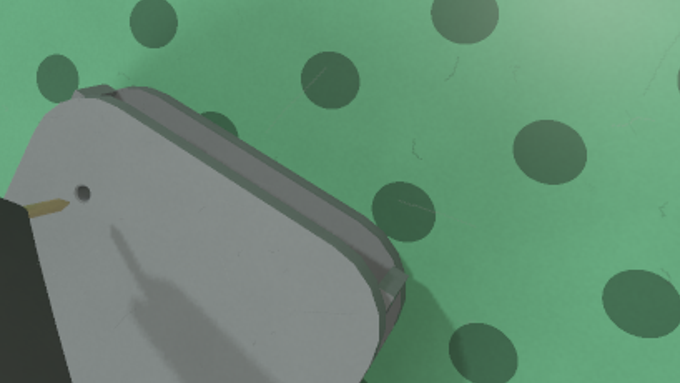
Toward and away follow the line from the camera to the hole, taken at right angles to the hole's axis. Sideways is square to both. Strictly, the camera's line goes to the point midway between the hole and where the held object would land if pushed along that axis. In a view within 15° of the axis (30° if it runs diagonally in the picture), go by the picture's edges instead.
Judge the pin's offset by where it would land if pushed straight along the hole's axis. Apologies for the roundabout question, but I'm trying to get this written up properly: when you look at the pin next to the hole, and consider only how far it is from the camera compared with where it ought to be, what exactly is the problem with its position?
It's too close to the camera

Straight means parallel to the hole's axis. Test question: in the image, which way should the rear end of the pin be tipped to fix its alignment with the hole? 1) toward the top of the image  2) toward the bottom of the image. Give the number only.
2

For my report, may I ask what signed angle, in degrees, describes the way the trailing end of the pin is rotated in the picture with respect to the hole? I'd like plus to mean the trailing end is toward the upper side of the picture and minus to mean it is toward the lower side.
+5°

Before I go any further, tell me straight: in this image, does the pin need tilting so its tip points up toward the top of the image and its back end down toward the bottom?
Yes
